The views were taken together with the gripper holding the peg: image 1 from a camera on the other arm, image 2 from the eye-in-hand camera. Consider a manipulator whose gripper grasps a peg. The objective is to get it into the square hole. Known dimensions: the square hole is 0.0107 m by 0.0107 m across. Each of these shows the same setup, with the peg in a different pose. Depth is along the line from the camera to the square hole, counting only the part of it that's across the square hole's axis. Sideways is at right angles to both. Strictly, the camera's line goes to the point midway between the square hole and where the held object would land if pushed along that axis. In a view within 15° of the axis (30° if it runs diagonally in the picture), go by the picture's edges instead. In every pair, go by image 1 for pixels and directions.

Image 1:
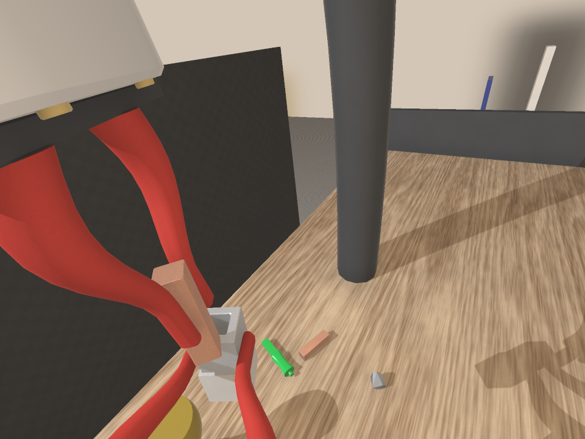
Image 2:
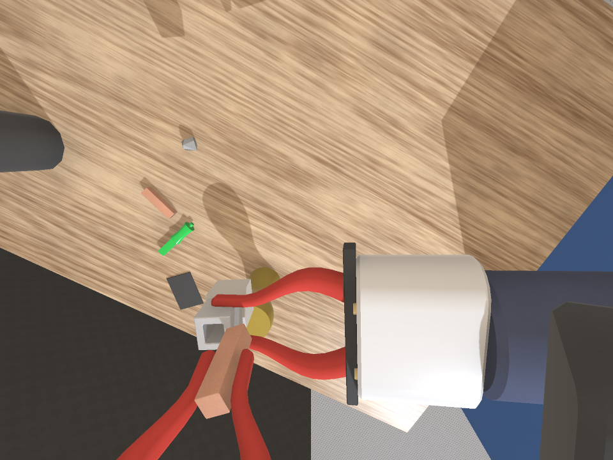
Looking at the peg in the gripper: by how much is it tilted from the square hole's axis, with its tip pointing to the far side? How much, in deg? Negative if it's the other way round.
-3

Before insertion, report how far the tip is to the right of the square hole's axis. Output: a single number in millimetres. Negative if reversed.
-7

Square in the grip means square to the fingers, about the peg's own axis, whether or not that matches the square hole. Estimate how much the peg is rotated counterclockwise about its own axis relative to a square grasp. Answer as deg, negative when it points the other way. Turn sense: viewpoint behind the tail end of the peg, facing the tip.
+18

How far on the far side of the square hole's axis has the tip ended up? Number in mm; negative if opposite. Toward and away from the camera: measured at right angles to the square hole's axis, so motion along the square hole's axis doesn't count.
-11

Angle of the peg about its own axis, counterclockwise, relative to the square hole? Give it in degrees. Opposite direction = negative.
+18

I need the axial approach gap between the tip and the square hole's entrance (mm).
1

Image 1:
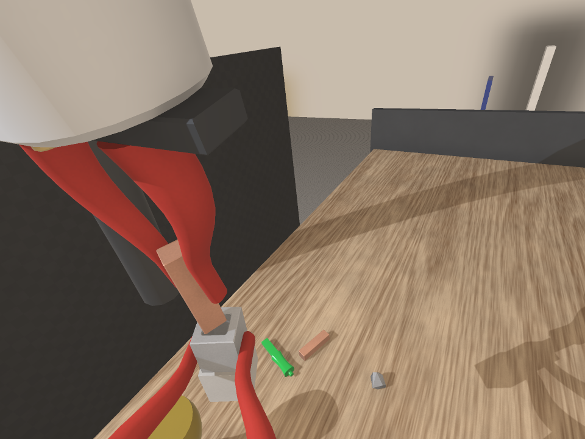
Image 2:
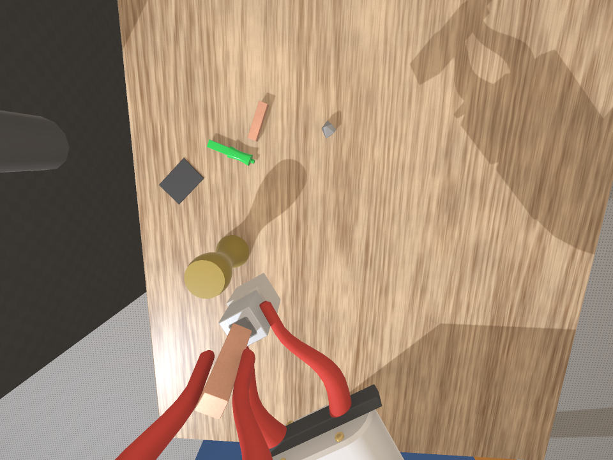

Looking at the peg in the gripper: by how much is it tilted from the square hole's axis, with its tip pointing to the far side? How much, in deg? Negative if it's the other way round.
+3

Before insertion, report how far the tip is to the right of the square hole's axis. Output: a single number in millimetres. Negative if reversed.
-1

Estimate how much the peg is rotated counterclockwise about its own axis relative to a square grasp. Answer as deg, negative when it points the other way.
-28

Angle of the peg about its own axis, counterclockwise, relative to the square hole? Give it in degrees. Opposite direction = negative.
+36

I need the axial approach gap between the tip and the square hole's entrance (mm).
3

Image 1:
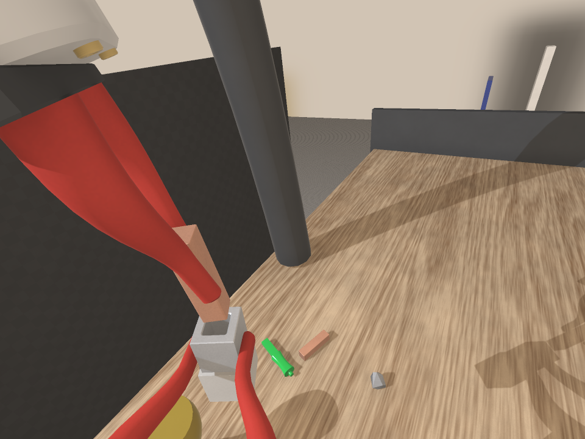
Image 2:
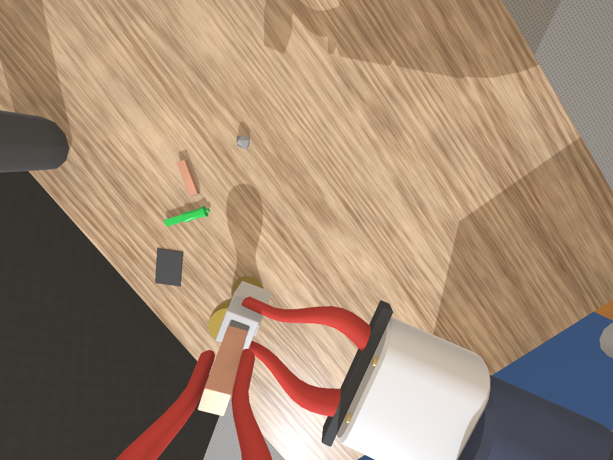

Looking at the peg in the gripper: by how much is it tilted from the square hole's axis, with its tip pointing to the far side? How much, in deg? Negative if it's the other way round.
+2

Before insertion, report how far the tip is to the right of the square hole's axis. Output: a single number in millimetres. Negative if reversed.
+2

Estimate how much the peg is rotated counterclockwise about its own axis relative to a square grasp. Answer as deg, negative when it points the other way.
-23

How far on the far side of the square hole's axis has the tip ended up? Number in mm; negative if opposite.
-1

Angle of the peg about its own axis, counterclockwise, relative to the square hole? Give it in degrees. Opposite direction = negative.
+3

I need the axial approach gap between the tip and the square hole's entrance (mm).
9

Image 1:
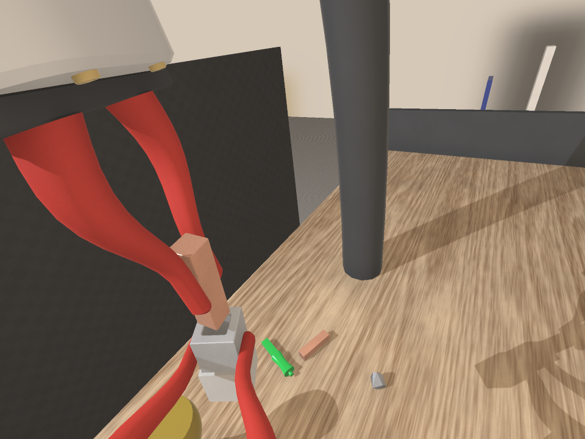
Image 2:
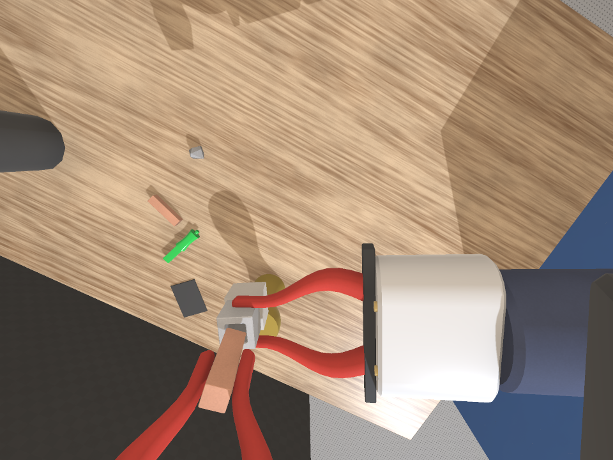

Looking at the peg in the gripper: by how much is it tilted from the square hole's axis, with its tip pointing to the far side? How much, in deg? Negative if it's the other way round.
+4

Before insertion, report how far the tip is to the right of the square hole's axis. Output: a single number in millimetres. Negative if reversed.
0

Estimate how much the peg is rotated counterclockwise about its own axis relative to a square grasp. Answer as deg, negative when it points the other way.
-22

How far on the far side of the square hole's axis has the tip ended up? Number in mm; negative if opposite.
0

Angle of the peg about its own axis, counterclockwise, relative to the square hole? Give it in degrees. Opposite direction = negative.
-22

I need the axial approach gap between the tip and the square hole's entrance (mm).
4

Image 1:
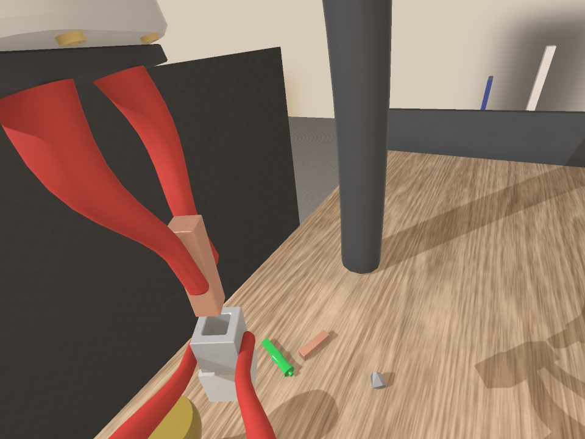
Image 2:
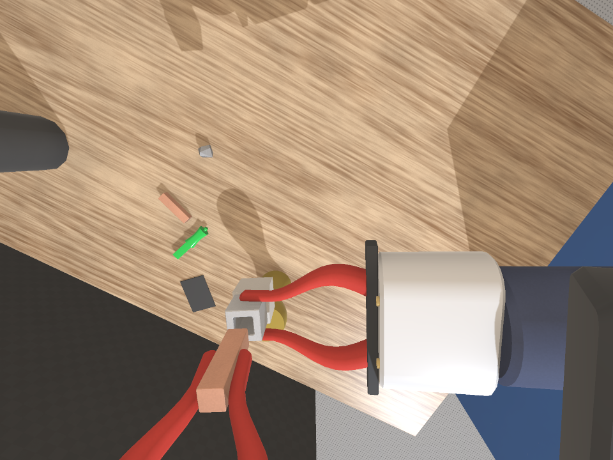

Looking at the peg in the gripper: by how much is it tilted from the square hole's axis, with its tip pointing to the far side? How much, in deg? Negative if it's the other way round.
0

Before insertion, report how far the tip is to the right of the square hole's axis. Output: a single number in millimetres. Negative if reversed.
0

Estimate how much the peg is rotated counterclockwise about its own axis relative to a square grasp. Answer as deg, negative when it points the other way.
0

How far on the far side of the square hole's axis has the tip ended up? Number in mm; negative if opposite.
0

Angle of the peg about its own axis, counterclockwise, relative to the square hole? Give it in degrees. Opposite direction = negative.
0

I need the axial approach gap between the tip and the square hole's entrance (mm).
11

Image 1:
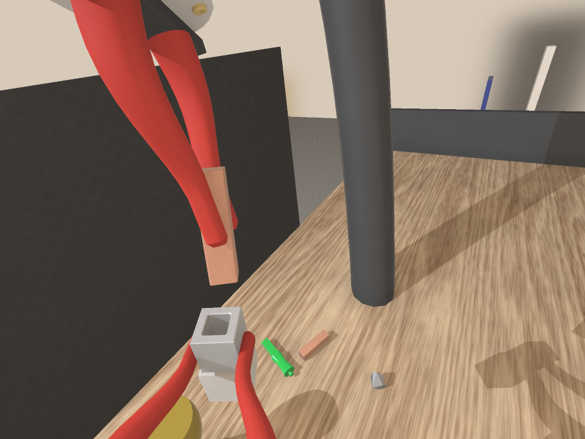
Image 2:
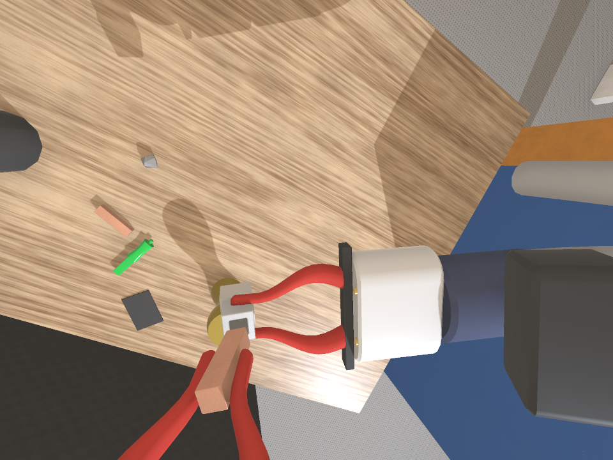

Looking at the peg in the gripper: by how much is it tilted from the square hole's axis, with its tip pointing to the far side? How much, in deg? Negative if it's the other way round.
-14

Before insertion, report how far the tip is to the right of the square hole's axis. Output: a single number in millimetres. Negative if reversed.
+8

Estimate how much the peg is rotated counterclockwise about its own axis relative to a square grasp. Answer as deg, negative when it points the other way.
+10

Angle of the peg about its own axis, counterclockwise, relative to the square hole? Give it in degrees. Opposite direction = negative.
+10

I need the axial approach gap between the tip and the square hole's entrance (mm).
27
